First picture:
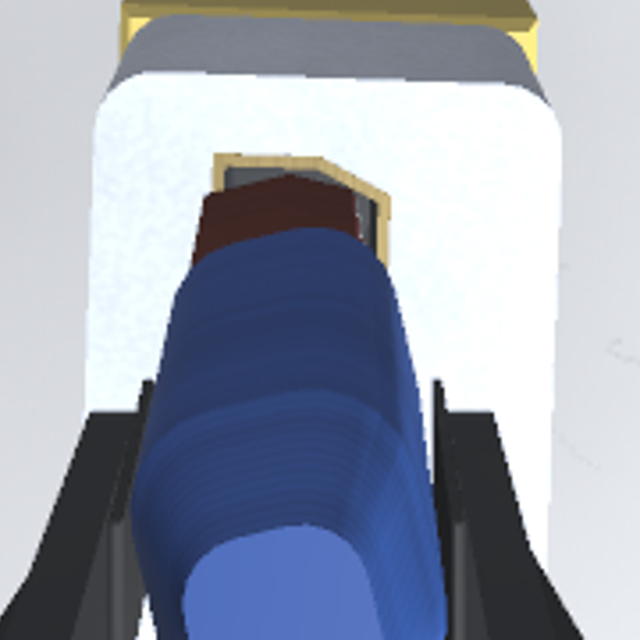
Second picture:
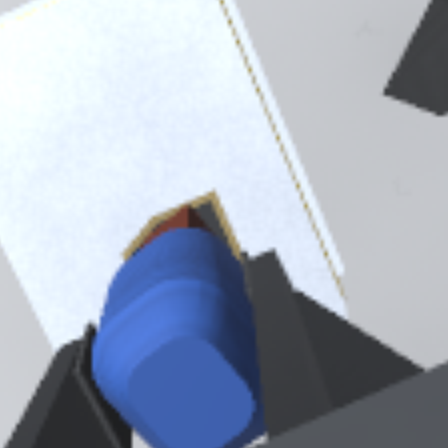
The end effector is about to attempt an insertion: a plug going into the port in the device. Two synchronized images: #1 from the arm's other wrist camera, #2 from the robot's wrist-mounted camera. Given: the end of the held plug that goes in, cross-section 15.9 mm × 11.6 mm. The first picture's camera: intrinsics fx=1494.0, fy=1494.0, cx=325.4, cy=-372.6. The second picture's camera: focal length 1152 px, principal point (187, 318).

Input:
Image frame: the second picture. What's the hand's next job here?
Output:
Twist the plug 16° clockwise, as seen from its back end. Then slide it straight in.

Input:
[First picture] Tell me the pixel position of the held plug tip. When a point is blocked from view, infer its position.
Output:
(298, 272)

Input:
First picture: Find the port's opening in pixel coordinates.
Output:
(298, 271)

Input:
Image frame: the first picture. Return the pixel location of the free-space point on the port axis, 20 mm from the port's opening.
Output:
(294, 404)

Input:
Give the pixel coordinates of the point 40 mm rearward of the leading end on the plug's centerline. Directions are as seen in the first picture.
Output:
(287, 605)

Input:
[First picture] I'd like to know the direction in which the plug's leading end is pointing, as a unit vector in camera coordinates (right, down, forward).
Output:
[0.00, -0.01, 1.00]

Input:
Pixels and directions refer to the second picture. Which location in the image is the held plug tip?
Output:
(192, 277)

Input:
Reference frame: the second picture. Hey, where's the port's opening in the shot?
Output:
(192, 277)

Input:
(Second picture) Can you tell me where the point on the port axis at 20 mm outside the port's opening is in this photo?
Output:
(191, 324)

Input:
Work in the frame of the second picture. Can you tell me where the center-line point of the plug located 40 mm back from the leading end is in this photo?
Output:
(190, 387)

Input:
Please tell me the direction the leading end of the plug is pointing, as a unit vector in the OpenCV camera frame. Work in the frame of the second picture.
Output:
[0.01, -0.30, 0.95]

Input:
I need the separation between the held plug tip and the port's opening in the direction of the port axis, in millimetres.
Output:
0 mm

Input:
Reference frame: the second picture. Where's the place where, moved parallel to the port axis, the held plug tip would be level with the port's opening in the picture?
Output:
(192, 277)

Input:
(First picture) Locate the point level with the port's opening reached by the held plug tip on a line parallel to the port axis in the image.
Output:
(298, 271)
